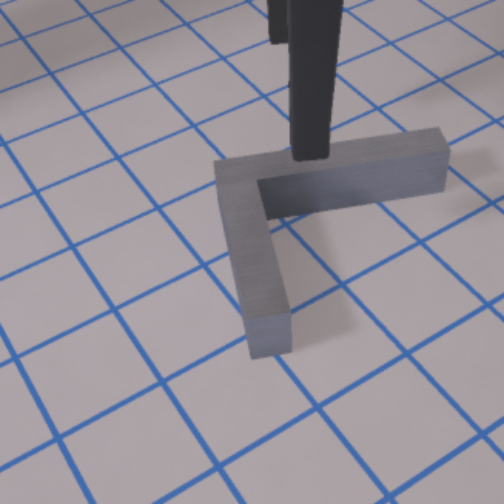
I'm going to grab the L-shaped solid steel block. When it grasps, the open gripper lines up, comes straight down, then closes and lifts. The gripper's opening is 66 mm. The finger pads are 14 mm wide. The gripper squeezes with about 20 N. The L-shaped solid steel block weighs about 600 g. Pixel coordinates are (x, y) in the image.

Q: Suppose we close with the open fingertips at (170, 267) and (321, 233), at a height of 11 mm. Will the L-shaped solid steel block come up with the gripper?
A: Yes
